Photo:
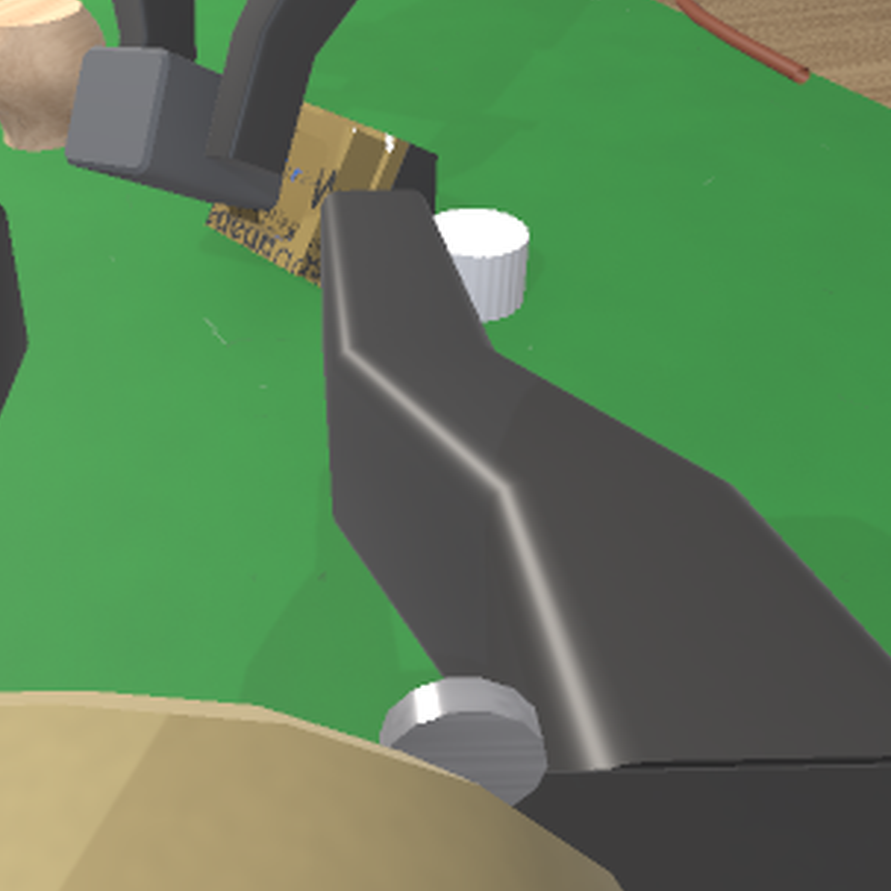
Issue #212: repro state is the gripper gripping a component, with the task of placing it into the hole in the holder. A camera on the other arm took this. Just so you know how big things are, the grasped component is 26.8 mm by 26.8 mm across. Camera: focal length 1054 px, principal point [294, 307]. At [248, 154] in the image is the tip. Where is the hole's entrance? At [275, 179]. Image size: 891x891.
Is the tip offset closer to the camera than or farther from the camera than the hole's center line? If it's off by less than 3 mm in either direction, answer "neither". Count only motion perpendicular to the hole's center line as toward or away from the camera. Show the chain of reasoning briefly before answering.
Tip at [248, 154], hole at [275, 179]
Gap along the axis ≈ 13.4 mm
Pushed straight in, it lands at [284, 167]
Its miss has a component of 4.1 px closer to the camera
Scale that way ≈ 2.7 px/mm
Offset = 4.1 / 2.7 = 1.5 mm
So: neither
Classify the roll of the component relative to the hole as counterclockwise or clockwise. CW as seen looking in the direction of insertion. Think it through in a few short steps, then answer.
Across its tip, its midline runs from [238, 202] to [257, 106]
Matched to the hole, that would run from [230, 200] to [266, 108]
So it's rolled about 13° counterclockwise
So: counterclockwise
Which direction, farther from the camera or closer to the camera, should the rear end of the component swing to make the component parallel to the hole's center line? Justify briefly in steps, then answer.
Tip at [248, 154]
30 mm back along its center line: [166, 126]
If it were straight, that would be at [156, 122]
The difference has a component of 9.7 px closer to the camera
At about 2.71 px/mm, that's 9.7 / 2.71 = 3.6 mm
Its rear end leans asin(3.6 / 30) = 7° that way, so its tip points farther from the camera
So: farther
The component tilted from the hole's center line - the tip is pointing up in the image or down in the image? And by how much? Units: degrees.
0 deg
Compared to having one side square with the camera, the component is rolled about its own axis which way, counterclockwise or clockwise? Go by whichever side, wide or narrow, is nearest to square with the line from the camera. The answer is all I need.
counterclockwise
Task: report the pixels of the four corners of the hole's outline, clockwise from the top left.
[262, 114], [332, 144], [290, 247], [224, 212]
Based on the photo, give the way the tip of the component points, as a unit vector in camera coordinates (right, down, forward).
[0.58, 0.10, 0.81]
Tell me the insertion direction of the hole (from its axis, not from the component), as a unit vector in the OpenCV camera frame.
[0.67, 0.14, 0.73]
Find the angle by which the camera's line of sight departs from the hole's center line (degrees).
46
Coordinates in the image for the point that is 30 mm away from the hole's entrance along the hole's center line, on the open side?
[190, 150]
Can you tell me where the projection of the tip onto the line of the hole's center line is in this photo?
[239, 167]
